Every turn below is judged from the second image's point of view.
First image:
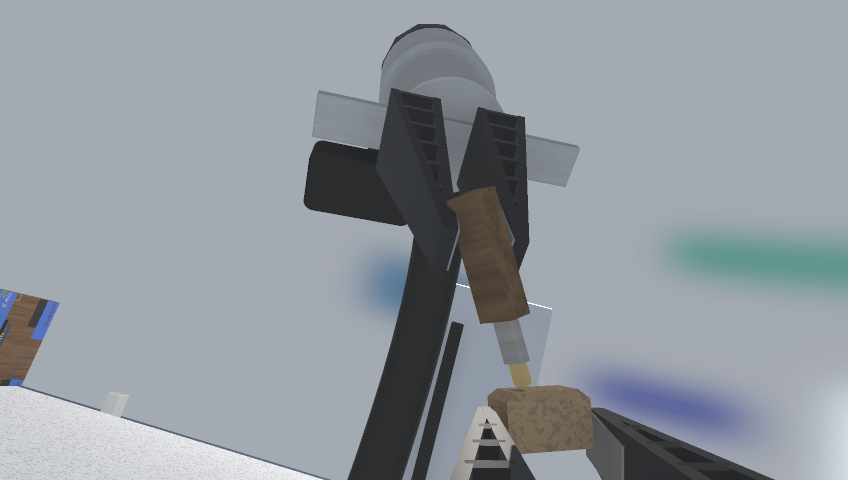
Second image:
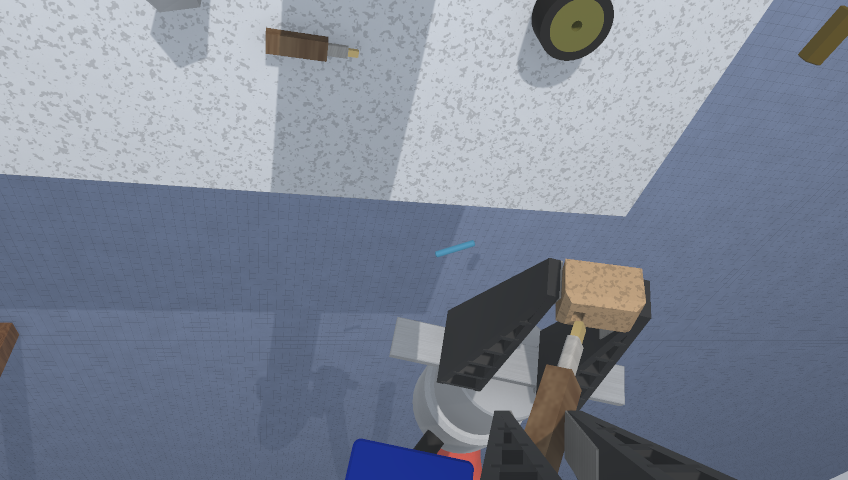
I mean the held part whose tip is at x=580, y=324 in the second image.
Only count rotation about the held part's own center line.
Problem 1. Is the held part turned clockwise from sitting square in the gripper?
No
